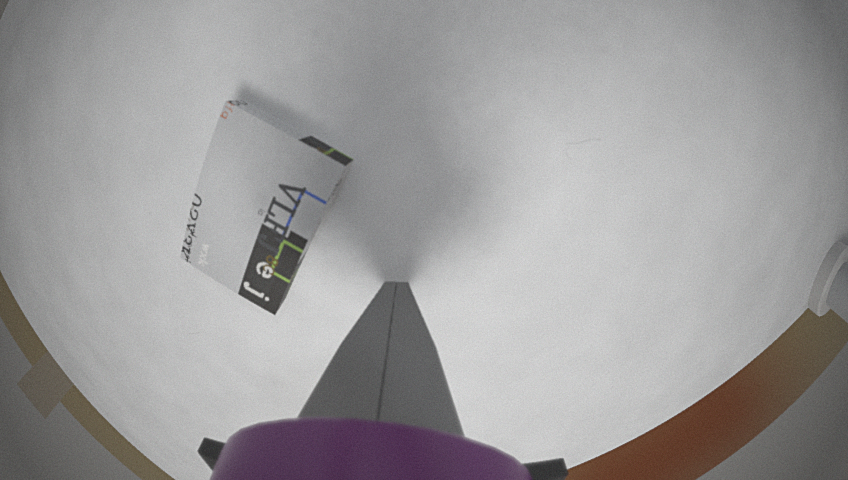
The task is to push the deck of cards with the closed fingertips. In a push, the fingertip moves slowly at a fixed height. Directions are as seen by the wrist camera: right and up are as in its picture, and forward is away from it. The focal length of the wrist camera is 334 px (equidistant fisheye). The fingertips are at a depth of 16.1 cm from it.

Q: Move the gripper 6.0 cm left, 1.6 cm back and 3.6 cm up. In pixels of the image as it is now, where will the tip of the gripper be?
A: [268, 215]

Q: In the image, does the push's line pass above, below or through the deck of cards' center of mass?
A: Through it

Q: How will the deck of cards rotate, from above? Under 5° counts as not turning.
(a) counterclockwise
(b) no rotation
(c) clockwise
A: b
